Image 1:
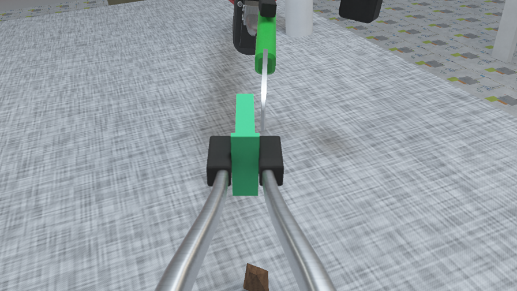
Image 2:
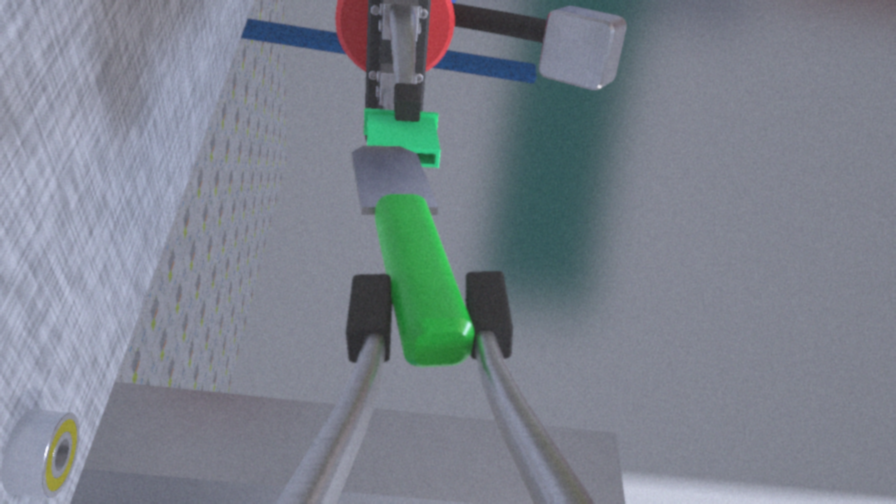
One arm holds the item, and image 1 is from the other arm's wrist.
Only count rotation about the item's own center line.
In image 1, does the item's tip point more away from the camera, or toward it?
toward
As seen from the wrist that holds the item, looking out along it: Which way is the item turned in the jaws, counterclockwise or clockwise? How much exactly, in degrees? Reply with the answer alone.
5 degrees clockwise
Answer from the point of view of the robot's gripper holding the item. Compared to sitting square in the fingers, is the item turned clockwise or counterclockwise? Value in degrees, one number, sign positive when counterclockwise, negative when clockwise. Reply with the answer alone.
-5
